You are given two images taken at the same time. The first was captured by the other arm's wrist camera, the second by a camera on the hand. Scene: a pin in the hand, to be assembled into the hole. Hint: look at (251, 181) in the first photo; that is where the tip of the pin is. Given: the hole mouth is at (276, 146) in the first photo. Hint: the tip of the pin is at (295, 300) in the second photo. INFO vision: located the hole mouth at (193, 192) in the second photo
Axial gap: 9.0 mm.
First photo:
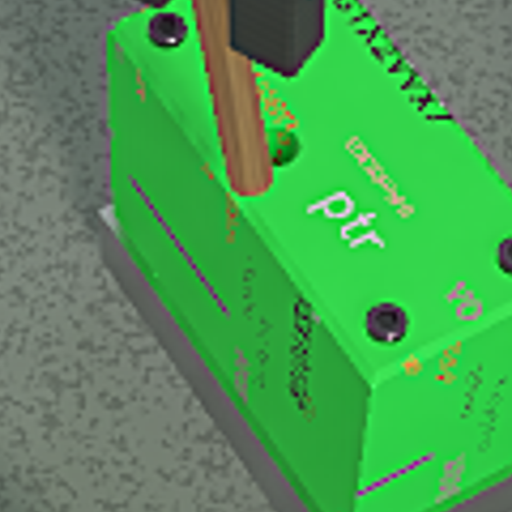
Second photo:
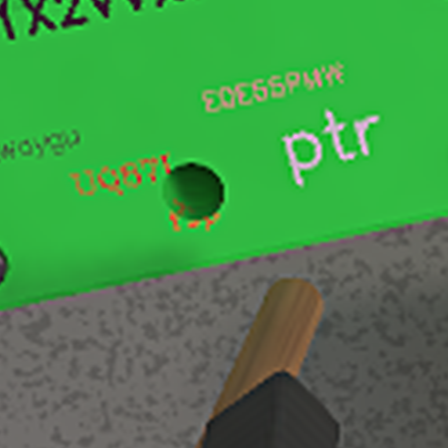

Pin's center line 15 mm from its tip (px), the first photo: (233, 90)
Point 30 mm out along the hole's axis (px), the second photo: (133, 341)
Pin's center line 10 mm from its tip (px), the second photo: (268, 364)
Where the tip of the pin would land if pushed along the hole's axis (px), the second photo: (304, 258)
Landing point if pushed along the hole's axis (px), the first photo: (249, 226)
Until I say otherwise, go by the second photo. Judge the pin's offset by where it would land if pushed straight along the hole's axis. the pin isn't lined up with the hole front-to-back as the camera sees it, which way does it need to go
forward, toward the camera
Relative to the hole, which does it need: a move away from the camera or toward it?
toward
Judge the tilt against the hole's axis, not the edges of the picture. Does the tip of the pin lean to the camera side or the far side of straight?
It leans to the camera side, by 9°.
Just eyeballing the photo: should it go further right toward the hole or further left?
It should go further left.
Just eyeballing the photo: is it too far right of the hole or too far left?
It's too far right.
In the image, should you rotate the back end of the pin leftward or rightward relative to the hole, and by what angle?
Rightward, 5°
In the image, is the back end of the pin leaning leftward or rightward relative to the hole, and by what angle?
Leftward, 5°
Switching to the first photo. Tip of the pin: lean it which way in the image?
Left
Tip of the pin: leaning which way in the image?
Right
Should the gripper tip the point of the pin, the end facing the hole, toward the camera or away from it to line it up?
Away from it
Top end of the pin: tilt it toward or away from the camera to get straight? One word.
toward
